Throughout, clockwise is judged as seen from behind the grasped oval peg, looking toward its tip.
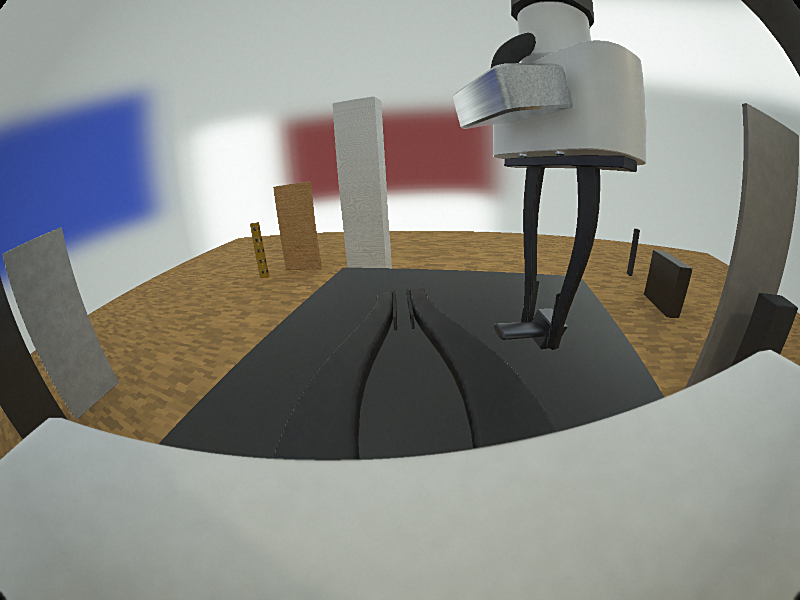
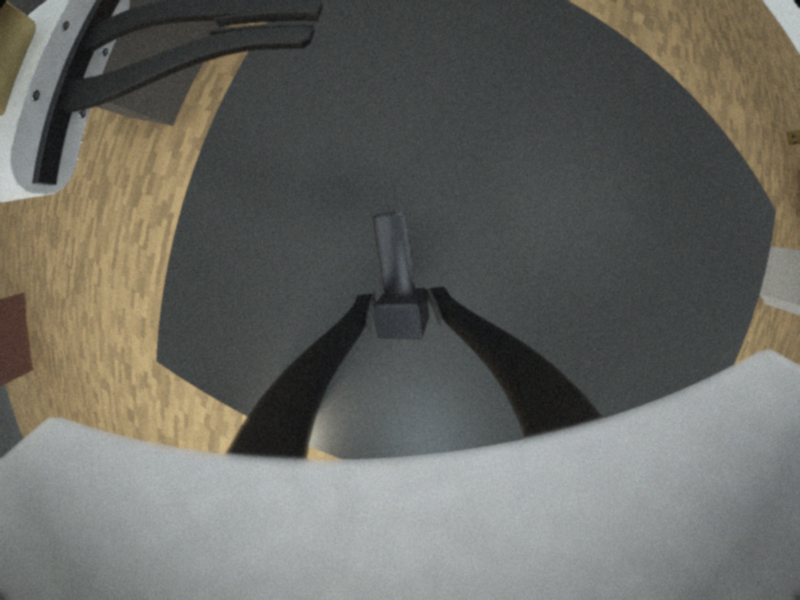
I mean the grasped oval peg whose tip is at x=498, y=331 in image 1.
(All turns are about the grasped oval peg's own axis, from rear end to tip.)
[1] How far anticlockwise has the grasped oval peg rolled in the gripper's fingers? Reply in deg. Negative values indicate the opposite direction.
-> 16
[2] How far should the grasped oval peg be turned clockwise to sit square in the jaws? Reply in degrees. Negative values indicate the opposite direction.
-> 16
